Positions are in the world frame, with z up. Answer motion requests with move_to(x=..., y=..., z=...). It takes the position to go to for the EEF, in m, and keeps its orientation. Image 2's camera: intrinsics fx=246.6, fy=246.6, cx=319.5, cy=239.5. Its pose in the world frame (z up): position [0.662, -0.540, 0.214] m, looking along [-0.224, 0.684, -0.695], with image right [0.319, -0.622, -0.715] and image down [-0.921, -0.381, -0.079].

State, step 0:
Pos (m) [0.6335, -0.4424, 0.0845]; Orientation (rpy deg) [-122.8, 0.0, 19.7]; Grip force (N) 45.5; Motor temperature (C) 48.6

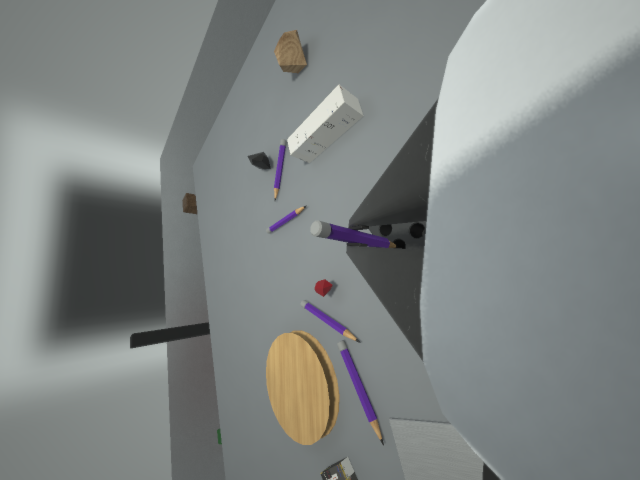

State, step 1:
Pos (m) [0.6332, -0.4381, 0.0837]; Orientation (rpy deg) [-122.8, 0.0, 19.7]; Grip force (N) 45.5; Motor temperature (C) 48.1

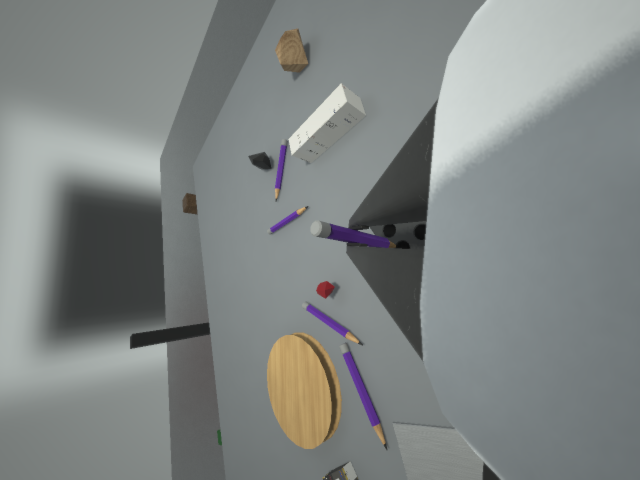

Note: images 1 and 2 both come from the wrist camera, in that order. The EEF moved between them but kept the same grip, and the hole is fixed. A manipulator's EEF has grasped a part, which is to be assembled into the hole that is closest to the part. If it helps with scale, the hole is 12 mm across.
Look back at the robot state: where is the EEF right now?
[0.6332, -0.4381, 0.0837]
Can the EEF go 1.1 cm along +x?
move_to(x=0.6442, y=-0.4381, z=0.0837)
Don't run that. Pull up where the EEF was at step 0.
[0.6335, -0.4424, 0.0845]
